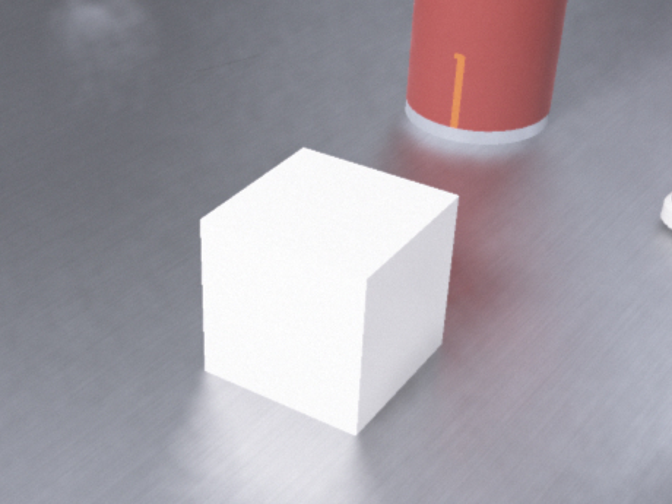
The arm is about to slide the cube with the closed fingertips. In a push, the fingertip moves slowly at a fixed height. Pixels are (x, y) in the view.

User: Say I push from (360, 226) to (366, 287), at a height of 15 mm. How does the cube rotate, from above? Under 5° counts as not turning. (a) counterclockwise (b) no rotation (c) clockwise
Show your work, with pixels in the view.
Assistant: In the view, it goes mostly down.
The center of mass is at (328, 285). Projected to the push's height, it's at (327, 311).
The push's line passes right of the center of mass.
Pushing down, right of the center of mass, turns it clockwise.
Answer: c
